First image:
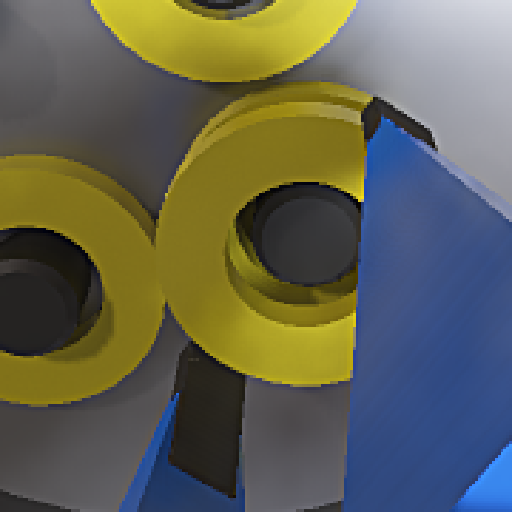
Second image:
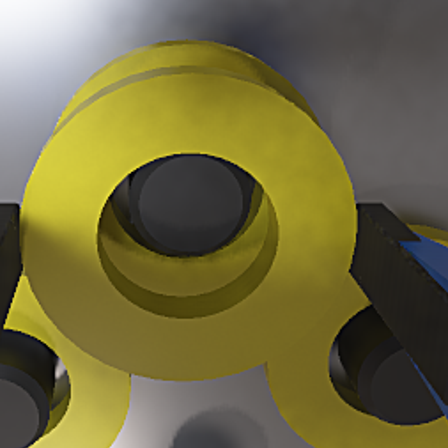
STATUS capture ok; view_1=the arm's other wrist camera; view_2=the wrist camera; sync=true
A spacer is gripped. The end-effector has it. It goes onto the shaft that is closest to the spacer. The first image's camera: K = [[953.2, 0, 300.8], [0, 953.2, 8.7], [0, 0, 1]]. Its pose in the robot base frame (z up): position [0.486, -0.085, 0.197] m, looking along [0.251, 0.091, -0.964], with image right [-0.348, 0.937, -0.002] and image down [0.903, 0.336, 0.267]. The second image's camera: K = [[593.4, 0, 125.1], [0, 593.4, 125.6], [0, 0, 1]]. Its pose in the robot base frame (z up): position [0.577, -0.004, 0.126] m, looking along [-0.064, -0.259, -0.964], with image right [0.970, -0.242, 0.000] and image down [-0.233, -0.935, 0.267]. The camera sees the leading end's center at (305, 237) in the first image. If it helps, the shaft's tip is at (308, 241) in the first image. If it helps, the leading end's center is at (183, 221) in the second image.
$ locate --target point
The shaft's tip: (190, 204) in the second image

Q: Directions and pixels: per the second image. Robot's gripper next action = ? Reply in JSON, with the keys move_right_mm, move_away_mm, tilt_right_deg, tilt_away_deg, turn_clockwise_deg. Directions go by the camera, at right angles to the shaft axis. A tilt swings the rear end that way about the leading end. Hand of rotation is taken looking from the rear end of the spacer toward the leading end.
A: {"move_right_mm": 2.1, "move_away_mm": -1.6, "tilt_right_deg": 0, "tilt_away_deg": 0, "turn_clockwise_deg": 0}
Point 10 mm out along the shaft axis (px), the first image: (309, 266)
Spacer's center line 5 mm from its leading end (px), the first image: (305, 249)
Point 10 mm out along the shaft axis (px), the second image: (197, 227)
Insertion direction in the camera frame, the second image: [0.00, -0.27, 0.96]
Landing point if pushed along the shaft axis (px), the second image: (182, 214)
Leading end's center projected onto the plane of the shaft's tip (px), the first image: (305, 230)
